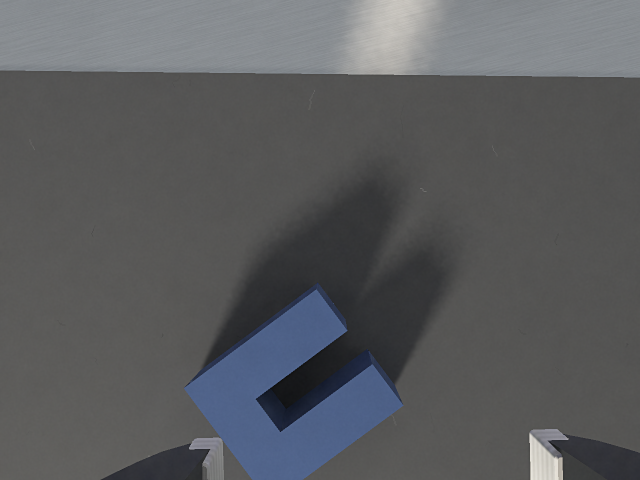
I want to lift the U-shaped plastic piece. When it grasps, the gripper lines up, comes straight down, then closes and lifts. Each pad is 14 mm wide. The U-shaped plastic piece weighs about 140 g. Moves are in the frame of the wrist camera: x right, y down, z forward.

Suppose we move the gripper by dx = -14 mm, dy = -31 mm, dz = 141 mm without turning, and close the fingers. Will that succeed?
No.
